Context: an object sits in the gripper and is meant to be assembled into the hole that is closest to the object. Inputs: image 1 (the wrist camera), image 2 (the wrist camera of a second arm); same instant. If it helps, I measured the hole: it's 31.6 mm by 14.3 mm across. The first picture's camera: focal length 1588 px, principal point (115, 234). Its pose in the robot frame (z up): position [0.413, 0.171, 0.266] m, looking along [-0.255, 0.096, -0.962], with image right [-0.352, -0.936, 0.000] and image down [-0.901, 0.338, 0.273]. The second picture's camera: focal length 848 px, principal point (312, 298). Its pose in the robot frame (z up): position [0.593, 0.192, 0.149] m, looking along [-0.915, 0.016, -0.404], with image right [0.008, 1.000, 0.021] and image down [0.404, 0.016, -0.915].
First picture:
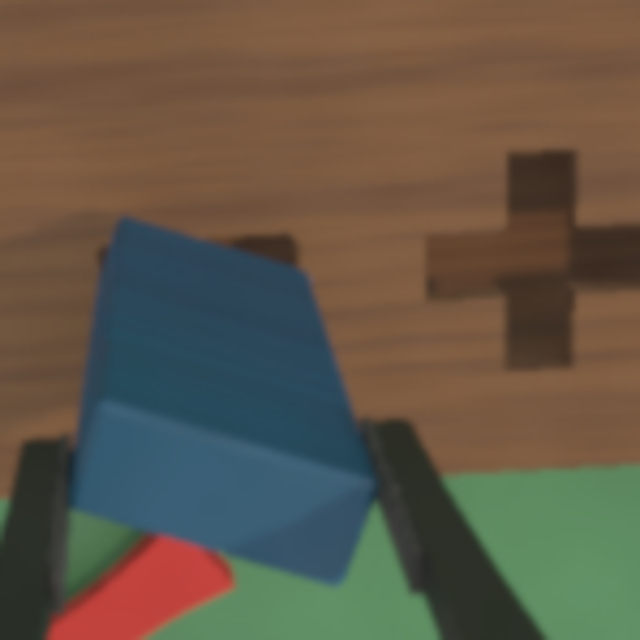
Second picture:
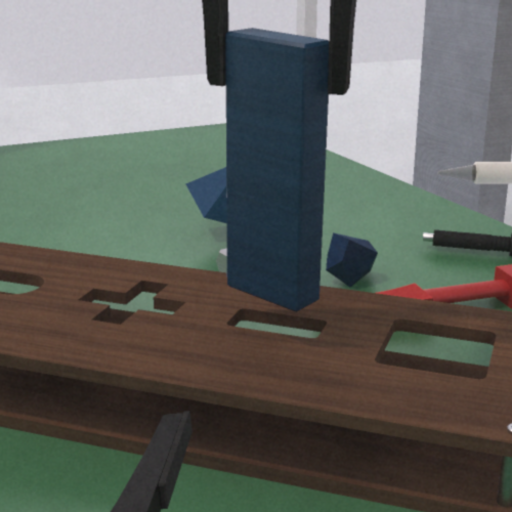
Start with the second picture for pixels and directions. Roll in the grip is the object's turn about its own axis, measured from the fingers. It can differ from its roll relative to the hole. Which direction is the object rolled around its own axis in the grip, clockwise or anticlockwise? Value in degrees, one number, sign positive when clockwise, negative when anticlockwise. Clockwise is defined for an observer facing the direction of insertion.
21
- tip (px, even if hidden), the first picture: (202, 279)
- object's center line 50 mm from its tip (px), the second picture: (275, 142)
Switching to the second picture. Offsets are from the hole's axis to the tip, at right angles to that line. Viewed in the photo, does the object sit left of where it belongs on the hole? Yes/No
Yes
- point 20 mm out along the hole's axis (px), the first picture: (205, 322)
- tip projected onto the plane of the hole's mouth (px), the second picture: (272, 328)
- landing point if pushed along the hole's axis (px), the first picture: (198, 256)
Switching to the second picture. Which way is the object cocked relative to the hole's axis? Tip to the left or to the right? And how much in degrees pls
left, 1 deg
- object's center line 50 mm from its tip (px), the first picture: (212, 394)
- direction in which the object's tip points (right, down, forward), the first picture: [0.03, -0.25, 0.97]
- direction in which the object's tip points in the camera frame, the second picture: [-0.04, 0.90, 0.44]
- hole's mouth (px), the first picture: (198, 281)
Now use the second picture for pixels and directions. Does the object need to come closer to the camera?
No.
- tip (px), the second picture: (272, 293)
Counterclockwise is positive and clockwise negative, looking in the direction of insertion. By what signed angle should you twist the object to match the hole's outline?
+21°
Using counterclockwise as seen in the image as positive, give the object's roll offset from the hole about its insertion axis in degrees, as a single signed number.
-21
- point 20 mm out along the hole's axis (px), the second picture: (277, 267)
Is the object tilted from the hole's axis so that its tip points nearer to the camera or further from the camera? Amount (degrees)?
further, 2 deg
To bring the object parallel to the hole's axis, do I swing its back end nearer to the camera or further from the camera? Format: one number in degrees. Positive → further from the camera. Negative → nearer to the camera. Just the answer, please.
2
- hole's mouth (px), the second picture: (277, 322)
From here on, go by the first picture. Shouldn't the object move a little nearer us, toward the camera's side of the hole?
No
